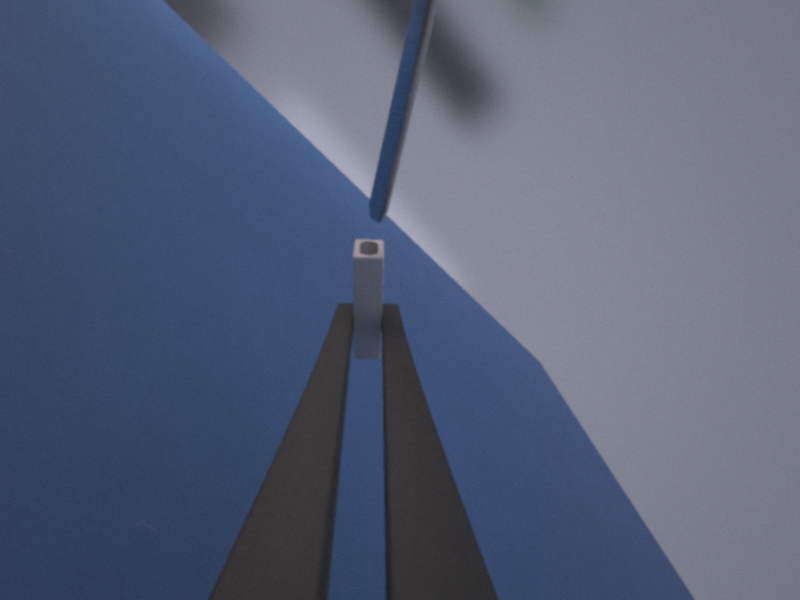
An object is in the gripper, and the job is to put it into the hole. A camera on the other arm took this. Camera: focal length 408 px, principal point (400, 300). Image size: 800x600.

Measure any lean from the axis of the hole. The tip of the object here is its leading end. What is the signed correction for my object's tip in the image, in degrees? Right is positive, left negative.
12°
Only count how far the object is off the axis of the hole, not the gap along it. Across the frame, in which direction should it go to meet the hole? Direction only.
left
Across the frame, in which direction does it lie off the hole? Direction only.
right
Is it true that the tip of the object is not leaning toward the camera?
No
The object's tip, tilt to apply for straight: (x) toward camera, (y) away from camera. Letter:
y
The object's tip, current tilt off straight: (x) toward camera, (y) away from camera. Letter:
x
